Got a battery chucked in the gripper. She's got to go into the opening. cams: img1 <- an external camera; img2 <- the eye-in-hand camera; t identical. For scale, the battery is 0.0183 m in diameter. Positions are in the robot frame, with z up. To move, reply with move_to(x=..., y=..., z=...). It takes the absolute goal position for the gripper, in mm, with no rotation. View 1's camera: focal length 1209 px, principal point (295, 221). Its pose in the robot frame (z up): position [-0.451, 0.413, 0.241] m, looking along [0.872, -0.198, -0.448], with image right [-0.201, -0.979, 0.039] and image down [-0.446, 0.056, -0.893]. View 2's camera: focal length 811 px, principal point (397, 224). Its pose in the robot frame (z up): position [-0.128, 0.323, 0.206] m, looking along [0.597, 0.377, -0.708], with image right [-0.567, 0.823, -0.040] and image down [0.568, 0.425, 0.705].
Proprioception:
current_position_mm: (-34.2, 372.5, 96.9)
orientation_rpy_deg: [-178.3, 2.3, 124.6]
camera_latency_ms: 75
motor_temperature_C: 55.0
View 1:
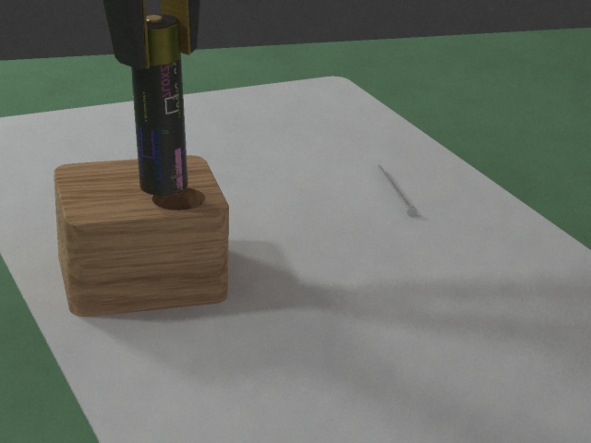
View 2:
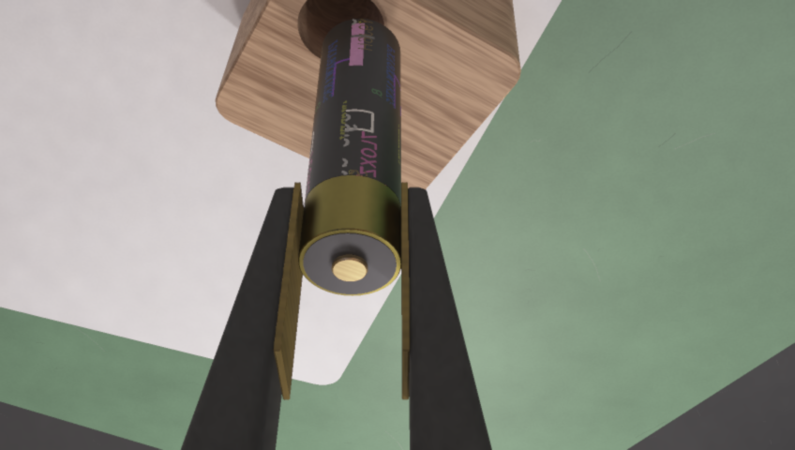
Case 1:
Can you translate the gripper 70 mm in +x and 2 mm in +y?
move_to(x=35.8, y=374.5, z=96.9)
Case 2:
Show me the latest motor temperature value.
55.0 C
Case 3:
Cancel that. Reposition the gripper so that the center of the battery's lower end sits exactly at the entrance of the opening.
move_to(x=-33.5, y=366.8, z=90.9)
